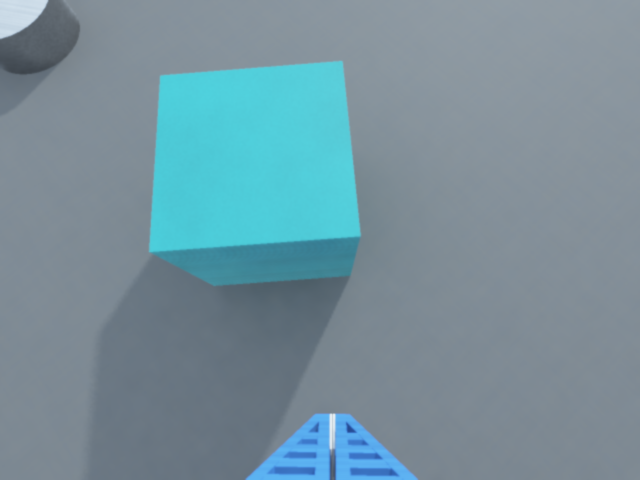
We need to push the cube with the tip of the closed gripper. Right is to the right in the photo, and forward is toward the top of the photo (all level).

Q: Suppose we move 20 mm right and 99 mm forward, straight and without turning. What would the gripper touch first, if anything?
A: The cube

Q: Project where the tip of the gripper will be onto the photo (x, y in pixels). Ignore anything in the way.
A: (385, 136)

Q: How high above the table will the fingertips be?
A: 38 mm

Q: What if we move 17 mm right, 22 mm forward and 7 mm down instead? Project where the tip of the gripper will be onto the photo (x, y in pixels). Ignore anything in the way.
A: (383, 356)

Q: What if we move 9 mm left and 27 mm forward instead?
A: (304, 338)
